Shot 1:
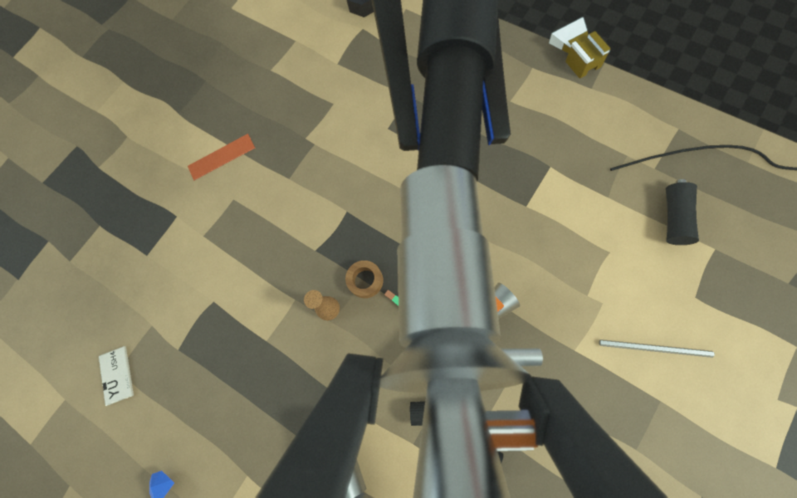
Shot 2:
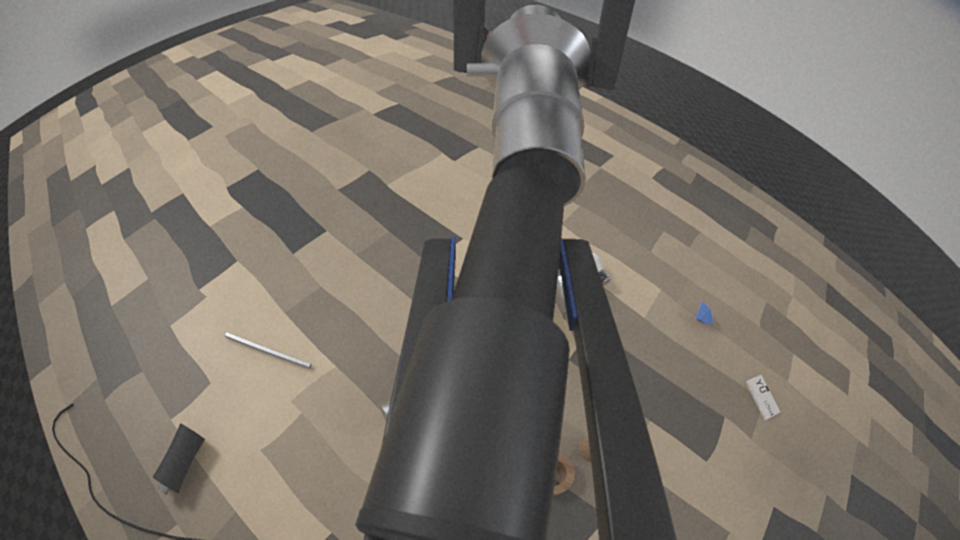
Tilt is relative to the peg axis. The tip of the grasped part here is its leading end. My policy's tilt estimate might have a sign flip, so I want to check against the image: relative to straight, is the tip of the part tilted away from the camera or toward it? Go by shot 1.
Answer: The tip is tilted away from the camera.
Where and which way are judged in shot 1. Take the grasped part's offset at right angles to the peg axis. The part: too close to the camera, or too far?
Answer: Too close
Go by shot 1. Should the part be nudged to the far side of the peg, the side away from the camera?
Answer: Yes
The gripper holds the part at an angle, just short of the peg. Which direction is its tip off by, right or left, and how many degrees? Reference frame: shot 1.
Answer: Left, 7 degrees
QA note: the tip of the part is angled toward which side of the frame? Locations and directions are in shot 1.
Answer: Left
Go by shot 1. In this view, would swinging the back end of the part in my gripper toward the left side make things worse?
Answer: No
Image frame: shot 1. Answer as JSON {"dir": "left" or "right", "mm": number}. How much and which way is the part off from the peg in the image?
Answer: {"dir": "left", "mm": 3}
